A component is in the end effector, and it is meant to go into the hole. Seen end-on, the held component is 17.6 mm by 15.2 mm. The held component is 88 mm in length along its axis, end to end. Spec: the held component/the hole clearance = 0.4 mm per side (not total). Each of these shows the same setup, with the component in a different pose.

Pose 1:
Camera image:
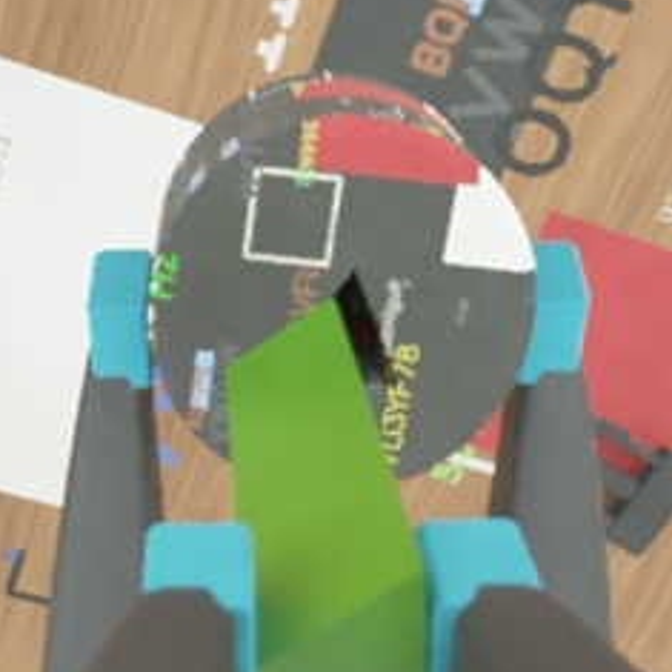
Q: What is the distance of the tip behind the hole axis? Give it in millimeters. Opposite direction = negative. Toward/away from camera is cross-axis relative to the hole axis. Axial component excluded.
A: -2.7
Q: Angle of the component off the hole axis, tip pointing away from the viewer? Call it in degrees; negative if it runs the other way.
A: 1
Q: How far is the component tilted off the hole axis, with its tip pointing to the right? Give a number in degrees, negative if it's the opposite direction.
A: -1
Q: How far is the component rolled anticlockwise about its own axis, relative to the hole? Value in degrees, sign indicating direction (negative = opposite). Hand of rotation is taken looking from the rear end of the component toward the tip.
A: -19
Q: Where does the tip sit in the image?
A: [298, 362]
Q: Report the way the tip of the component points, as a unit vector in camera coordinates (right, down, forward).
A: [0.01, -0.43, 0.90]
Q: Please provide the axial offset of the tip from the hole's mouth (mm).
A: 10.9

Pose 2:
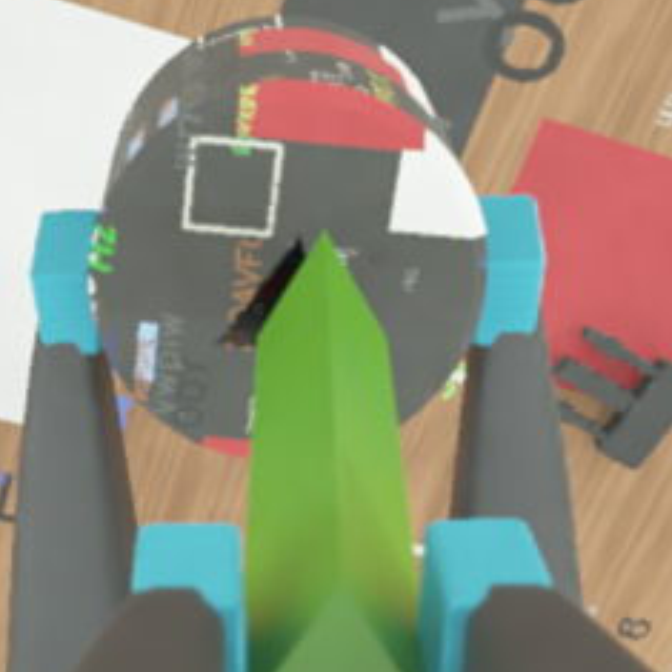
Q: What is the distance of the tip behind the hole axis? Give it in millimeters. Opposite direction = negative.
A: -3.9
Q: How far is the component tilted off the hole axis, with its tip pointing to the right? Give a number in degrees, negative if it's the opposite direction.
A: 2
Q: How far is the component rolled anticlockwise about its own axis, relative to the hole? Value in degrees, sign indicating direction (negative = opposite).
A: 6
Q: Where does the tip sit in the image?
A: [322, 303]
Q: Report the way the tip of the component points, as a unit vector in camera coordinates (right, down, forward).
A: [0.07, -0.53, 0.84]
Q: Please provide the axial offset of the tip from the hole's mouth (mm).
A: 7.5

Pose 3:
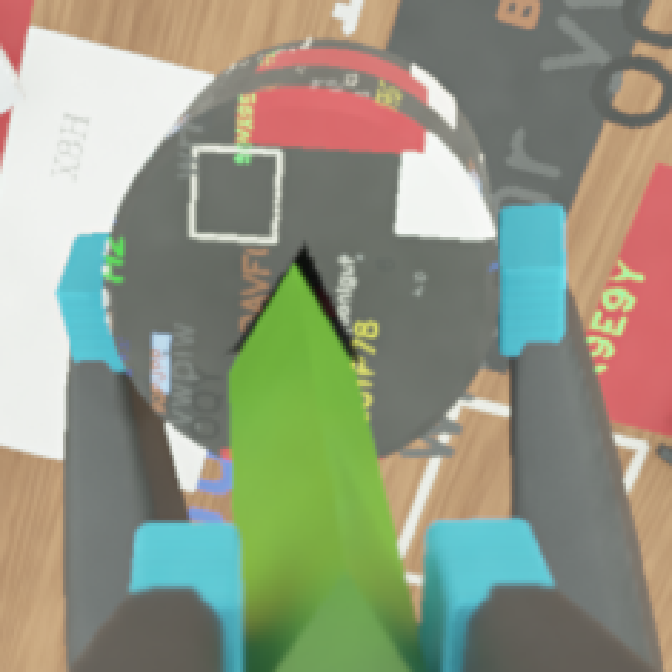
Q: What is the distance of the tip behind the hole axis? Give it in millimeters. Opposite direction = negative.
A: -0.3
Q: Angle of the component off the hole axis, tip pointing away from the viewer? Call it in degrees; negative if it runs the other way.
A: 2
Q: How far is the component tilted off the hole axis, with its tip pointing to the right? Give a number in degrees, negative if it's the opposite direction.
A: -7
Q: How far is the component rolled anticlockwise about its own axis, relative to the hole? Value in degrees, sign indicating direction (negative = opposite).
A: 3
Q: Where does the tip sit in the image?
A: [292, 336]
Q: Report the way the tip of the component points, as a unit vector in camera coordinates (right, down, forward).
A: [0.02, -0.48, 0.88]
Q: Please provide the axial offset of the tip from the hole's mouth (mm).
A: 7.0

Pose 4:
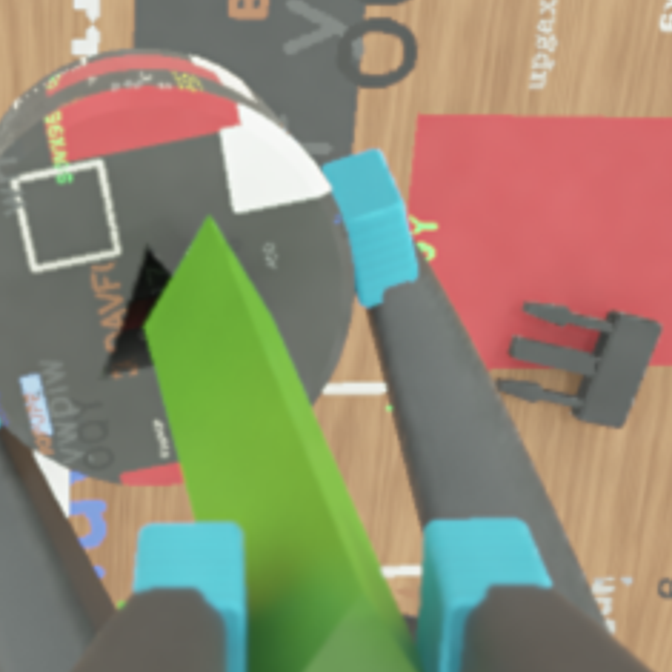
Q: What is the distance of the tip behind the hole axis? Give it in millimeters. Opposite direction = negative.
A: -4.6
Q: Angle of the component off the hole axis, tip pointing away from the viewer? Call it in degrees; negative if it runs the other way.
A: -8
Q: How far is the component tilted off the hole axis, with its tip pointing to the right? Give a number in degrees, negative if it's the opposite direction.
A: -1
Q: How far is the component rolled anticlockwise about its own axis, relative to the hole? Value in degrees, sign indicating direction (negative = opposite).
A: -9
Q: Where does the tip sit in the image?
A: [208, 287]
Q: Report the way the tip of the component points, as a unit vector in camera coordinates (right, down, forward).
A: [-0.12, -0.56, 0.82]
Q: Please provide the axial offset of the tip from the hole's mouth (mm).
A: 3.7

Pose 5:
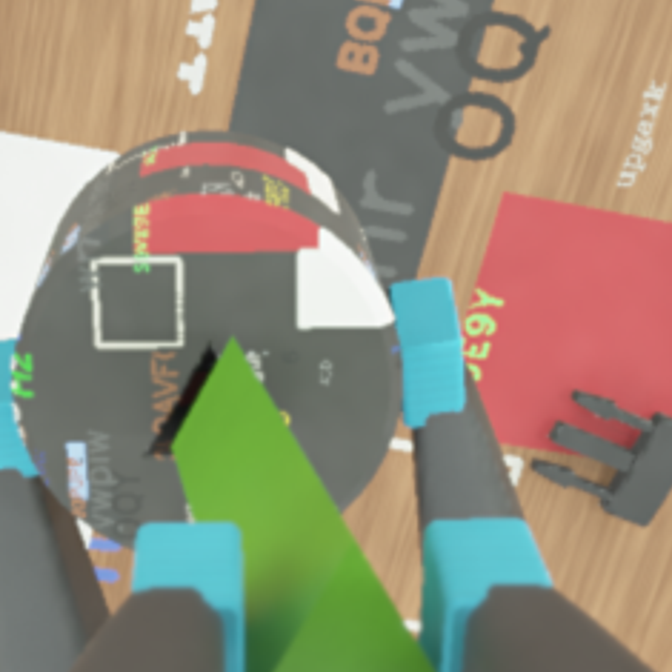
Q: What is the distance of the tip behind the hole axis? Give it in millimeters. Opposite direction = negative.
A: -3.1
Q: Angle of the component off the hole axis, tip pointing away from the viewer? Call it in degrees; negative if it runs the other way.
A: 8
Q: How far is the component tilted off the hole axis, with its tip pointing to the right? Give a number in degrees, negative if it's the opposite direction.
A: -6
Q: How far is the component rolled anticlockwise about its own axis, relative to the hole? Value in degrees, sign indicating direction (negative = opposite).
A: 0
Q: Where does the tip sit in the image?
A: [233, 408]
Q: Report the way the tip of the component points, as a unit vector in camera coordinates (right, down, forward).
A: [-0.07, -0.35, 0.93]
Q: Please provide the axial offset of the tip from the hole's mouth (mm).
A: 3.6

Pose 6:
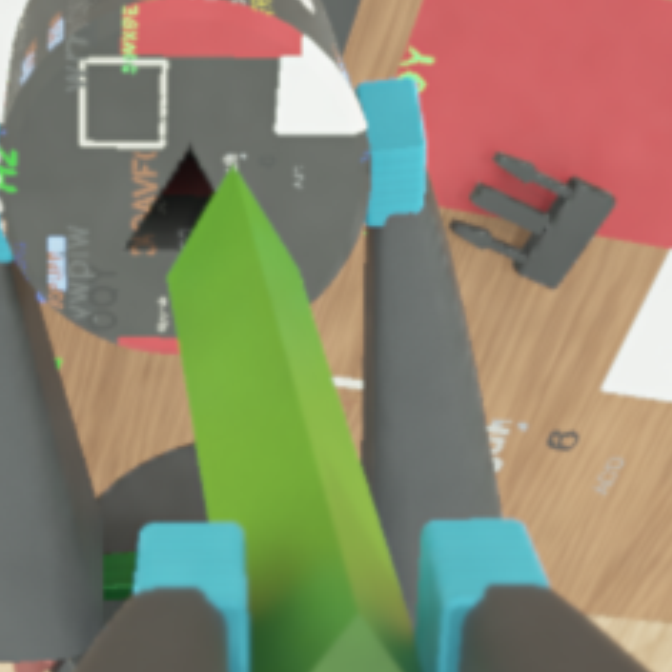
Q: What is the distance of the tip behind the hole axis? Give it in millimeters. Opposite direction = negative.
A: -9.1
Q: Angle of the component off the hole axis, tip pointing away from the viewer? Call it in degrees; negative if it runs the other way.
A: 0
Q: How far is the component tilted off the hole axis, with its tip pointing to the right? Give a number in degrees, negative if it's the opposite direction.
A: -3
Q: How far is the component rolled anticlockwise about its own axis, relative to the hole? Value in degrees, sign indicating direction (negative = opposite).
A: 3
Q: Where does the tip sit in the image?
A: [232, 237]
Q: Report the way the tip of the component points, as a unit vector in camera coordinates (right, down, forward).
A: [-0.08, -0.64, 0.77]
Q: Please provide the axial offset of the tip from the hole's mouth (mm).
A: 26.5

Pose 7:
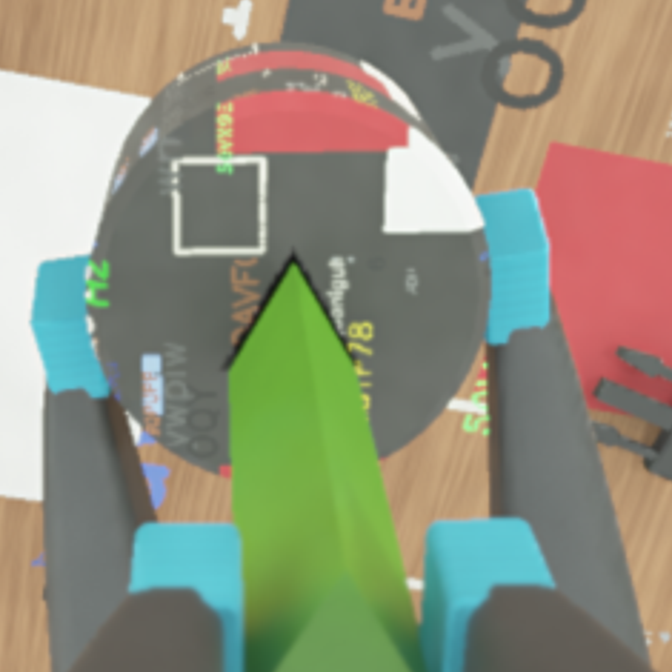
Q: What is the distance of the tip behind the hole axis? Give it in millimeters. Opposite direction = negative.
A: 0.0
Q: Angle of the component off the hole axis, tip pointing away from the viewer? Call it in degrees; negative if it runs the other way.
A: 0
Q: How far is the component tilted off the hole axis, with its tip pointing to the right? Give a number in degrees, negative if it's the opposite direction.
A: 0
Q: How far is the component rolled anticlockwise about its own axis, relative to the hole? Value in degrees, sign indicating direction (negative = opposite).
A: 0
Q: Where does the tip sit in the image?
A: [292, 336]
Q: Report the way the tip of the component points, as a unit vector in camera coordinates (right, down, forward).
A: [0.02, -0.48, 0.88]
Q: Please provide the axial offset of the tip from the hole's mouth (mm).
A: 2.6
